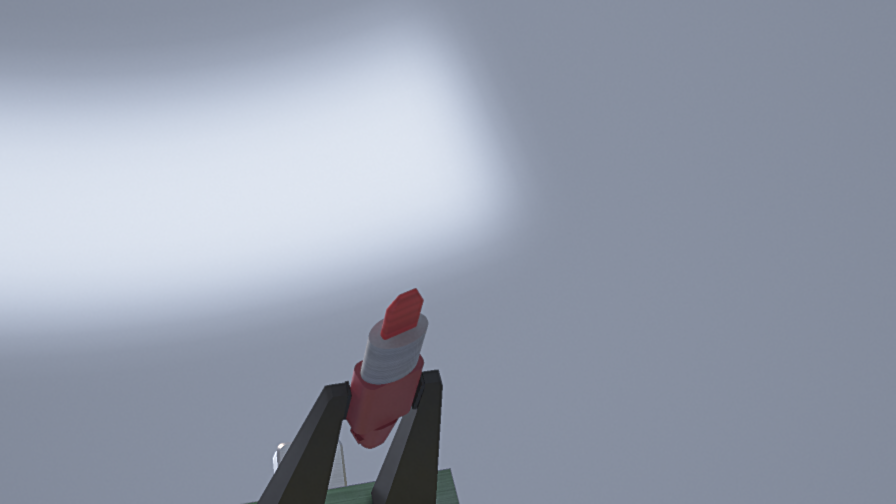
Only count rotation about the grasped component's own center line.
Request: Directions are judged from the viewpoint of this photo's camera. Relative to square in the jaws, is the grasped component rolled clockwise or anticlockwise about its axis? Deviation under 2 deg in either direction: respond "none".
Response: Anticlockwise
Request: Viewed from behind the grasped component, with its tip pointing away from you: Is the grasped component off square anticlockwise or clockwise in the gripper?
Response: Clockwise
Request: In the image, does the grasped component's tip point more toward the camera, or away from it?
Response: Toward
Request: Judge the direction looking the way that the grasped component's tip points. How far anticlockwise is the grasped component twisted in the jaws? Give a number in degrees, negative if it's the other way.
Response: -18
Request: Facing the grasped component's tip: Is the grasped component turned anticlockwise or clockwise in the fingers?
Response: Anticlockwise
